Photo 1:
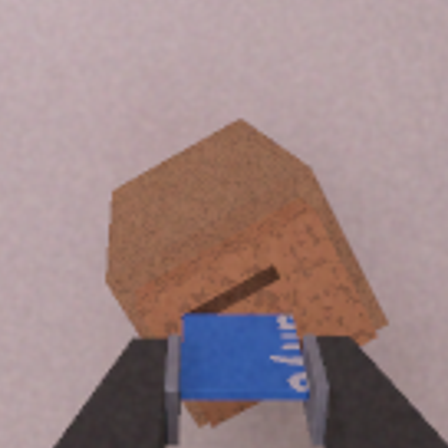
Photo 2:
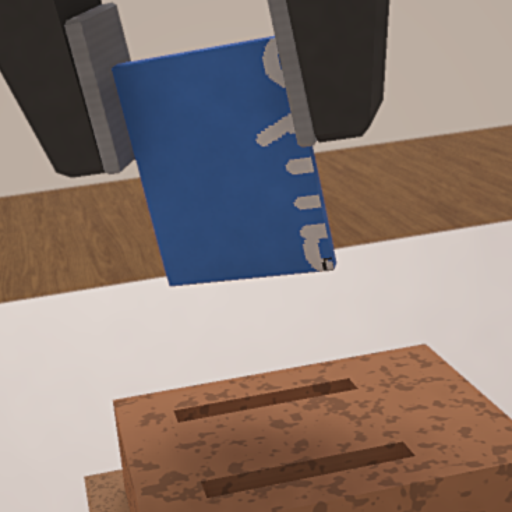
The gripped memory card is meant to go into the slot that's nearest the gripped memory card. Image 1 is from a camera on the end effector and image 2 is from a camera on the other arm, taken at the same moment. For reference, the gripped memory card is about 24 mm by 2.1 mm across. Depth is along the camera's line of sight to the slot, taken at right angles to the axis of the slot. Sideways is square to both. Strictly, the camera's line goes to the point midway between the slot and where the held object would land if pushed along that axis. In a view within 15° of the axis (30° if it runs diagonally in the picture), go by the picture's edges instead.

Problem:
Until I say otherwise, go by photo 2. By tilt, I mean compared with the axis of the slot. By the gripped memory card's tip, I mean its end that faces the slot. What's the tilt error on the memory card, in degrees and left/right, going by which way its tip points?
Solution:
7° right
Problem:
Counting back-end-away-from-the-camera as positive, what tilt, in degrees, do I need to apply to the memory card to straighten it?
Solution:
4 degrees
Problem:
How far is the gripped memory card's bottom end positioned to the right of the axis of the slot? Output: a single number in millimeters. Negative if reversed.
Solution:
-0.4
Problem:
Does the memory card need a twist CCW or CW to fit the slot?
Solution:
It needs a 29° twist CCW.
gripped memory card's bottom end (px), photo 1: (237, 318)
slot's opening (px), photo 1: (230, 297)
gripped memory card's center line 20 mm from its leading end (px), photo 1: (241, 363)
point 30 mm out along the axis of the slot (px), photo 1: (249, 344)
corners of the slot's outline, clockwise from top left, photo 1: (179, 316), (273, 264), (281, 278), (188, 330)
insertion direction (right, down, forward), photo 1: [-0.10, -0.32, 0.94]
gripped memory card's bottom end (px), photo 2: (251, 276)
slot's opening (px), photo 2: (266, 399)
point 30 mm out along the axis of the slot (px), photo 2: (246, 193)
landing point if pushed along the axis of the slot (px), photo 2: (263, 395)
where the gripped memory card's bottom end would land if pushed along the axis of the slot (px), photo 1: (227, 293)
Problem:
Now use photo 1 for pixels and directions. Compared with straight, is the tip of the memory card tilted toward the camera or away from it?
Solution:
The tip is tilted 3° toward the camera.
